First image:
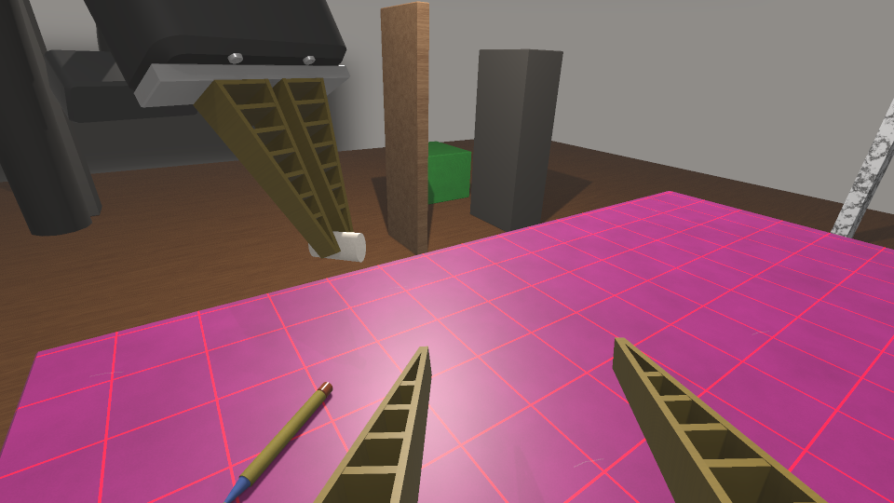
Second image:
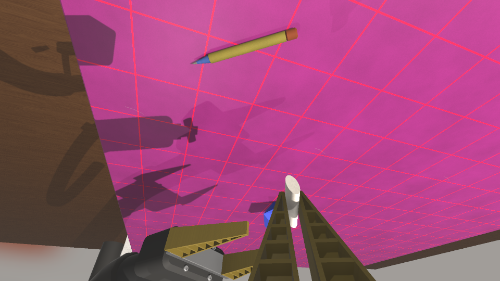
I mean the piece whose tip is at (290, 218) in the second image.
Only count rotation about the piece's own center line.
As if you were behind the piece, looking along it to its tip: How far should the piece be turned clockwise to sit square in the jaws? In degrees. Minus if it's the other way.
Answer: 15.4

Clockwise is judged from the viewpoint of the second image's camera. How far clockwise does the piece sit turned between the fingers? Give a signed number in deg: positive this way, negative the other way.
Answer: -15.4

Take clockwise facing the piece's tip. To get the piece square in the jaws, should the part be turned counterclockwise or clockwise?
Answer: counterclockwise
